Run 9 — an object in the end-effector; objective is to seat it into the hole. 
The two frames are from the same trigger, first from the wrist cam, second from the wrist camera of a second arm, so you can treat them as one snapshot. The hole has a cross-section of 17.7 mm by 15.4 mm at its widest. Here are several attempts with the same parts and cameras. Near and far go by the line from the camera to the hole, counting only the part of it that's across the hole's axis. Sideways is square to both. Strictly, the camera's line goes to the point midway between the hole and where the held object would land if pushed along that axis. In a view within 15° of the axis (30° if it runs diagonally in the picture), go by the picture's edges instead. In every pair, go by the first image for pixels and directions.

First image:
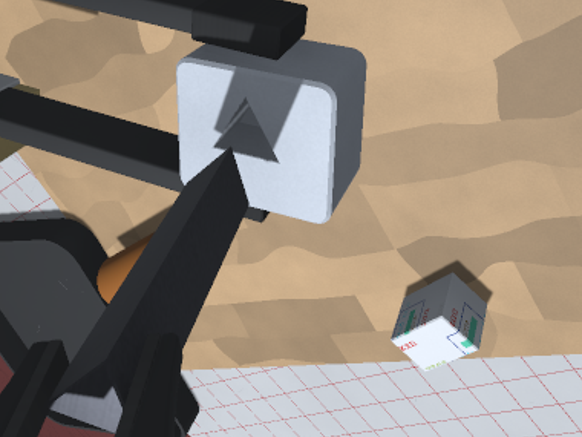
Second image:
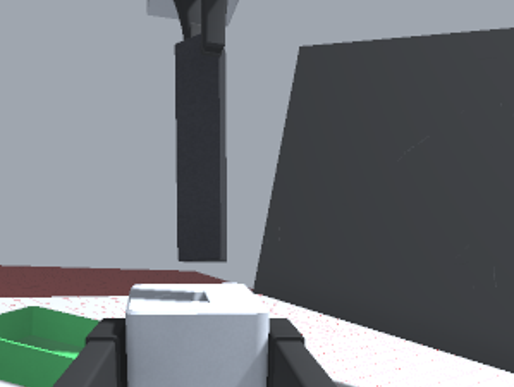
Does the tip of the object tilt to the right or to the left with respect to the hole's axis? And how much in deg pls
9 degrees left

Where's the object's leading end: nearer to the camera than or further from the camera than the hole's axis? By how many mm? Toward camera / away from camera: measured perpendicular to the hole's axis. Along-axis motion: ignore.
5 mm further

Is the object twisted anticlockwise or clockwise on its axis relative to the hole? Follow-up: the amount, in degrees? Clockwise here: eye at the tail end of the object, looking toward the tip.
14 degrees clockwise
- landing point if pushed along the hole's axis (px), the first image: (243, 155)

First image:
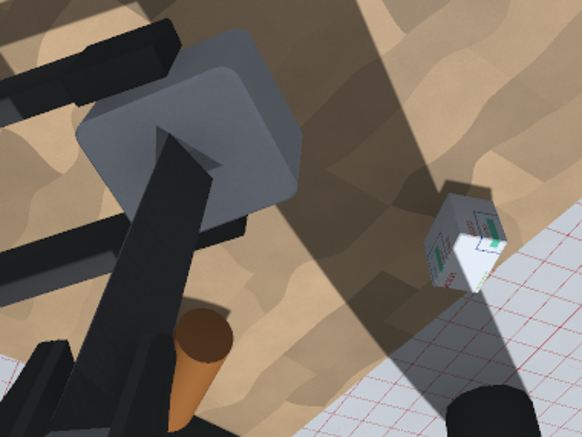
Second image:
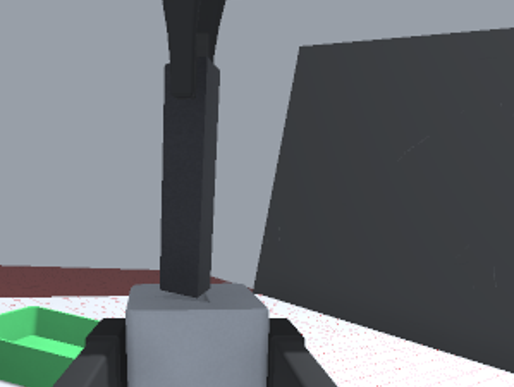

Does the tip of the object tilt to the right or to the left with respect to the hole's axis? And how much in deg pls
2 degrees left

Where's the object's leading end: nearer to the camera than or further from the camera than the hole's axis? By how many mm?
0 mm

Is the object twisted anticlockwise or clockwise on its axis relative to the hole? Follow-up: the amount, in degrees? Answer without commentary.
19 degrees clockwise
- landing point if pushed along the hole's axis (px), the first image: (177, 162)
